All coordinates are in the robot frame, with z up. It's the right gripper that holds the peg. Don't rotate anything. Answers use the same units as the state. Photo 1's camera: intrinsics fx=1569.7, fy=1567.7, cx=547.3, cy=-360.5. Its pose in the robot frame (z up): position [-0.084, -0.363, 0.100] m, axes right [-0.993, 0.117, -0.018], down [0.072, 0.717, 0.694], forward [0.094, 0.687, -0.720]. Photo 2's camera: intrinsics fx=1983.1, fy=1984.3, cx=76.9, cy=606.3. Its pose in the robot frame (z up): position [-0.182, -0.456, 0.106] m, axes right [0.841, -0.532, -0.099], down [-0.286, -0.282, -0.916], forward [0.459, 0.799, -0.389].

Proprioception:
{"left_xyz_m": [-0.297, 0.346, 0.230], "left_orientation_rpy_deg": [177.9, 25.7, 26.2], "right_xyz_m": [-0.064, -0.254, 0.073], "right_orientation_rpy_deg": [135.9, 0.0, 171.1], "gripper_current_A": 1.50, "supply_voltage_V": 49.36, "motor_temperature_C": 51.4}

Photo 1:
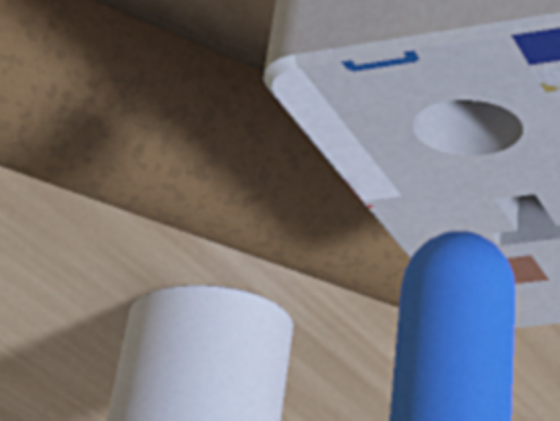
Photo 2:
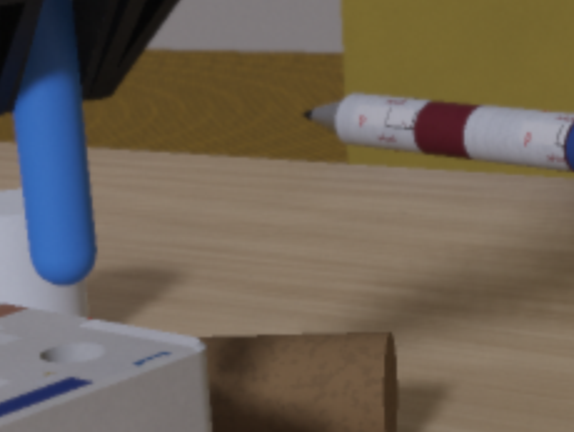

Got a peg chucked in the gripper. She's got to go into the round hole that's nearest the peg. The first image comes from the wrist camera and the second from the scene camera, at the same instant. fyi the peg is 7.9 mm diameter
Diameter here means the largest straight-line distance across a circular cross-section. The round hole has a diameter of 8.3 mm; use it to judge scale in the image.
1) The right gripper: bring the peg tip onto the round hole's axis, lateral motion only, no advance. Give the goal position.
[-0.064, -0.254, 0.073]
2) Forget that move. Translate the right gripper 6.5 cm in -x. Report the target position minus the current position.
[-0.065, 0.000, 0.000]
